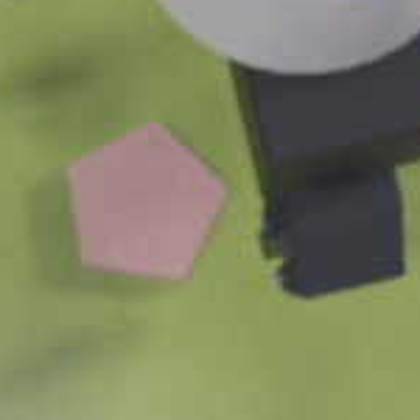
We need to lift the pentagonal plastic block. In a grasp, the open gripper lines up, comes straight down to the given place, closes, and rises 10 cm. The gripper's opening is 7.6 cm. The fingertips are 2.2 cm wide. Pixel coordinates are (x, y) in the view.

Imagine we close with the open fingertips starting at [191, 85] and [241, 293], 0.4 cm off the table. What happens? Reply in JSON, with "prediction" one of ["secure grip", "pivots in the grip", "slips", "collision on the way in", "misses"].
{"prediction": "slips"}
